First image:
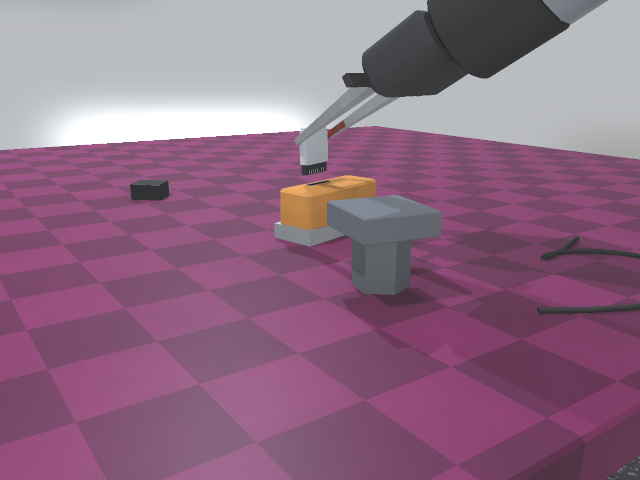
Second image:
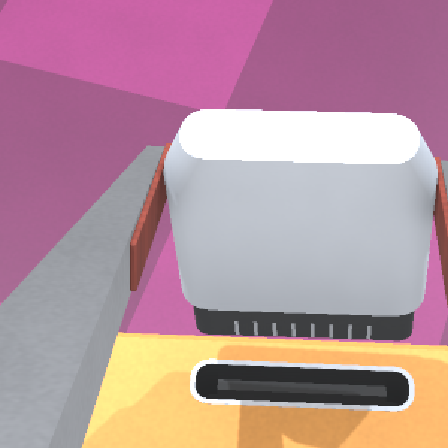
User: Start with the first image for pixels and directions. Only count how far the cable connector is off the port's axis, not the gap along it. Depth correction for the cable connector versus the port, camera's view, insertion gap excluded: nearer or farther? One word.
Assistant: nearer

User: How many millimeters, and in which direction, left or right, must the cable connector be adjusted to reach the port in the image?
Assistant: 4 mm, right

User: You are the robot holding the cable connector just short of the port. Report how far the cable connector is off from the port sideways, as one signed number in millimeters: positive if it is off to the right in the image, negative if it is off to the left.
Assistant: -4 mm

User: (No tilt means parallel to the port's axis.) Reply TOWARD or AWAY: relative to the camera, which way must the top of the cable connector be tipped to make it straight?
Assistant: AWAY
